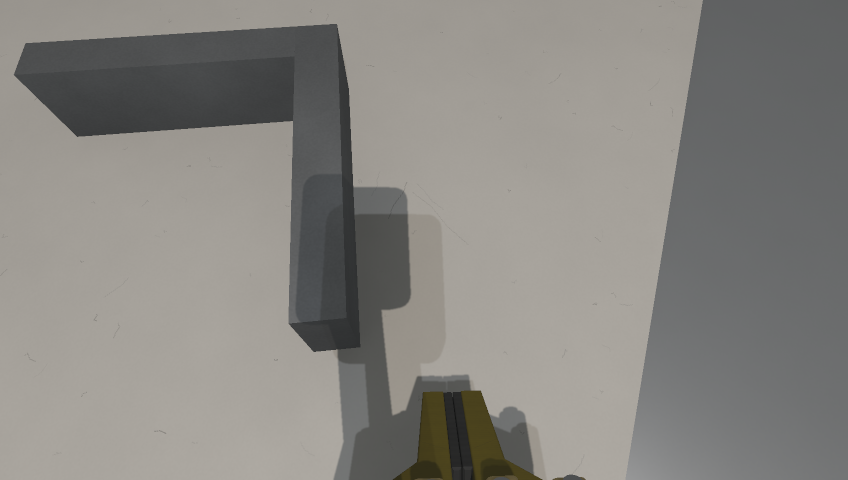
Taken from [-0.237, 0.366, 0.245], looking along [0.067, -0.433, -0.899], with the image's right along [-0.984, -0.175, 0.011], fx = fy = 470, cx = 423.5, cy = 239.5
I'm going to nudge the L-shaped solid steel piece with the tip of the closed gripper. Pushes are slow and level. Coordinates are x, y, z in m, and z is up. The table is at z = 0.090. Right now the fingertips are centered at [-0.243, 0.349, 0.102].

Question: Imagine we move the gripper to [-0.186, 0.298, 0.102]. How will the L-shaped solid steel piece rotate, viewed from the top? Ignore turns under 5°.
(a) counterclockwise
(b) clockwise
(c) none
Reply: b

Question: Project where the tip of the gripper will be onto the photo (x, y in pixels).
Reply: [309, 223]

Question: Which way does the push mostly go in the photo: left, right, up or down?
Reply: up

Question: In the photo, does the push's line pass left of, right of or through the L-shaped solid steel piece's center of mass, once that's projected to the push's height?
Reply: Left of it

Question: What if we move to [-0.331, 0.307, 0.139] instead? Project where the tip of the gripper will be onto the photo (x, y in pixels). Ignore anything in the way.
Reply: [843, 277]
